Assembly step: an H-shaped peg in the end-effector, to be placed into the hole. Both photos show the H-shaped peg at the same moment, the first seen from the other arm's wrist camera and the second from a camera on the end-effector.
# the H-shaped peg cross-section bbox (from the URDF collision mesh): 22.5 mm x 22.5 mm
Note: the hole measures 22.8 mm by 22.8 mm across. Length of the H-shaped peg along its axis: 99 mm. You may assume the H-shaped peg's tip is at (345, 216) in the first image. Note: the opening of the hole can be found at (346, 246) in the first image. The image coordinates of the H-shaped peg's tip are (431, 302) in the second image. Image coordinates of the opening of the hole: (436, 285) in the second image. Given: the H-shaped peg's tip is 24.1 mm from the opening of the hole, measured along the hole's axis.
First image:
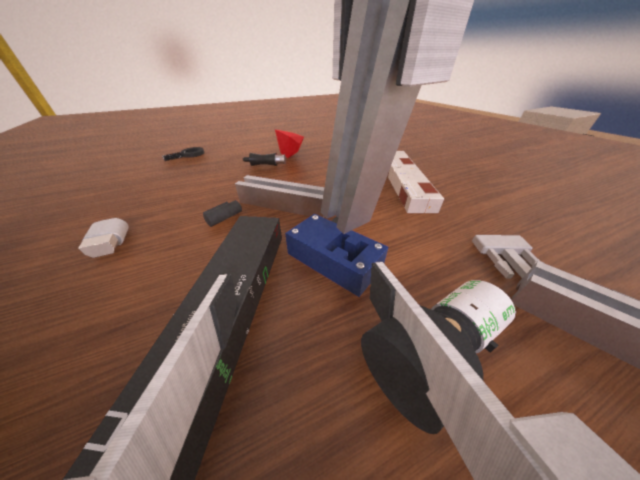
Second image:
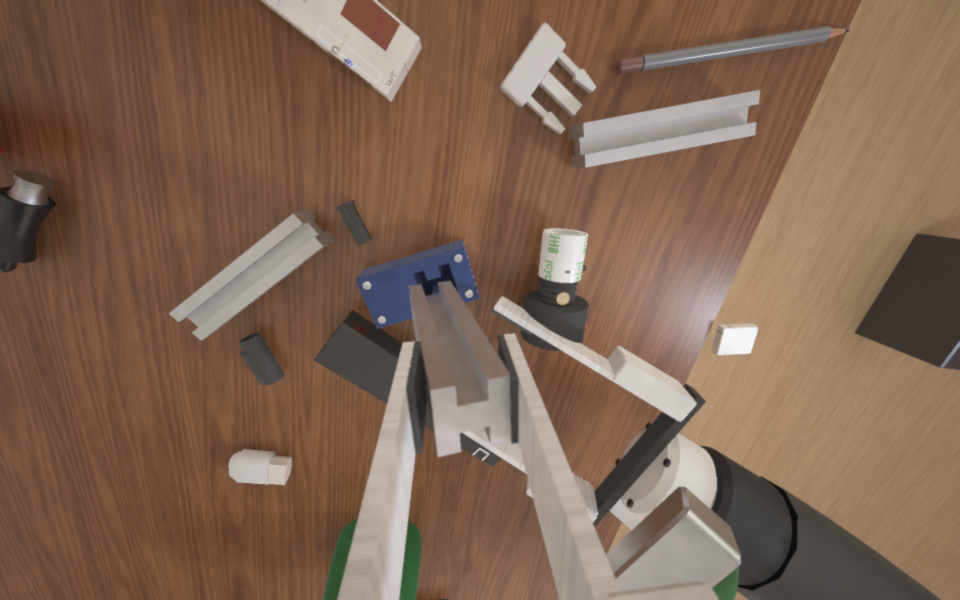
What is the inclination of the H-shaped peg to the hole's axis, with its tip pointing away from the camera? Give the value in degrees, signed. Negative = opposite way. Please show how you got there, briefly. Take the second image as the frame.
Tip at (431, 302)
50 mm back along its center line: (446, 342)
If it were straight, that would be at (426, 347)
The difference has a component of 6.0 px toward the camera
At about 2.15 px/mm, that's 6.0 / 2.15 = 2.8 mm
Its tail end leans asin(2.8 / 50) = 3° that way, so its tip points away from the camera
Final answer: 3
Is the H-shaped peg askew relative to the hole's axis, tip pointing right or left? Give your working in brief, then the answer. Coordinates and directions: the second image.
Tip at (431, 302)
50 mm back along its center line: (446, 342)
If it were straight, that would be at (426, 347)
The difference has a component of 19.1 px right
At about 2.43 px/mm, that's 19.1 / 2.43 = 7.9 mm
Its tail end leans asin(7.9 / 50) = 9° that way, so its tip points left
Final answer: Left
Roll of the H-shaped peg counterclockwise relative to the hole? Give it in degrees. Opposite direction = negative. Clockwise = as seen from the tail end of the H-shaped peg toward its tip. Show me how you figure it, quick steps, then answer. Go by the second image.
Across its tip, its midline runs from (410, 305) to (451, 300)
Matched to the hole, that would run from (412, 309) to (451, 295)
So it's rolled about 13° clockwise
Final answer: -13
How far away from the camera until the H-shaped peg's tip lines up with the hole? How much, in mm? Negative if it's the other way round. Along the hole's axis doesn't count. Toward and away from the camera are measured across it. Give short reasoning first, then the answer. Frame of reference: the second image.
The second image: tip at (431, 302), hole at (436, 285)
The first image: tip at (345, 216), hole at (346, 246)
Let g be the gap along the axis, d the offset away from the second image's camera, and s the offset to the right in the second image
s ≈ -1.8 mm
In the second image it looks 9.7 mm out along the axis: 0.32 g + 0.95 d + 0.01 s = 9.7
In the first image it looks 18.4 mm out along the axis: 0.76 g - 0.39 d - 0.53 s = 18.4
Solving: g = 24.0 mm, d = 2.1 mm
Final answer: -2.1
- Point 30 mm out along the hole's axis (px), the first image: (350, 209)
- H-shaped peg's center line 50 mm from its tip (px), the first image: (366, 135)
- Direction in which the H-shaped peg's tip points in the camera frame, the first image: [-0.11, 0.68, 0.73]
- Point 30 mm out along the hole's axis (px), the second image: (435, 303)
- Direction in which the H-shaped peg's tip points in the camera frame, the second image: [-0.25, -0.32, 0.91]
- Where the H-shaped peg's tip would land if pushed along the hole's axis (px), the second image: (433, 288)
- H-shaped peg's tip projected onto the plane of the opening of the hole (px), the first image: (342, 245)
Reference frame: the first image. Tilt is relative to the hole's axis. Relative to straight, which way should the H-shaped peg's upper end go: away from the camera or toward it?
Its upper end should go away from the camera.
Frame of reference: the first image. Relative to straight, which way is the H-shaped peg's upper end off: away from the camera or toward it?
Its upper end is off toward the camera.
